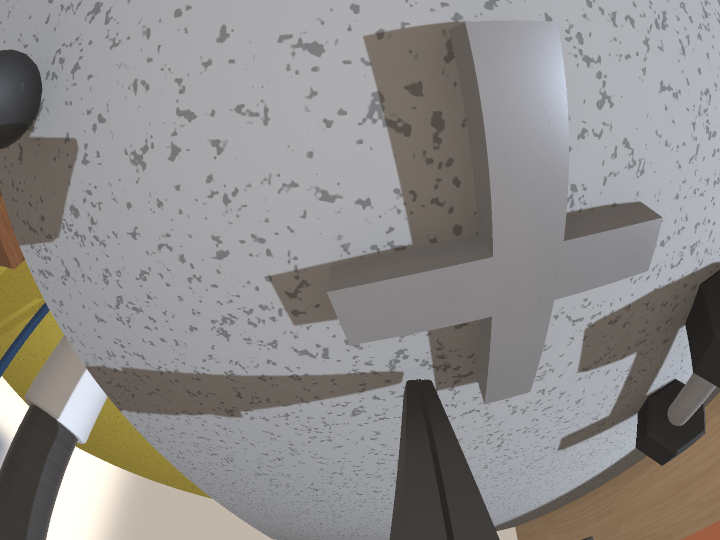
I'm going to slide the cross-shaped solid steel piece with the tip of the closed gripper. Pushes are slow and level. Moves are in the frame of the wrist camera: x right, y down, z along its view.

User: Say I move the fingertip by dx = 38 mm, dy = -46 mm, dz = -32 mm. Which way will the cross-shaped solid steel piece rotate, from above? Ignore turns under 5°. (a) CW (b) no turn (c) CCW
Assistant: c

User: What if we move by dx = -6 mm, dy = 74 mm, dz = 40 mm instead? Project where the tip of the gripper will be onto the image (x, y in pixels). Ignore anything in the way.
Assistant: [388, 469]

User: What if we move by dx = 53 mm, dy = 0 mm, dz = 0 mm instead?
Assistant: [528, 374]
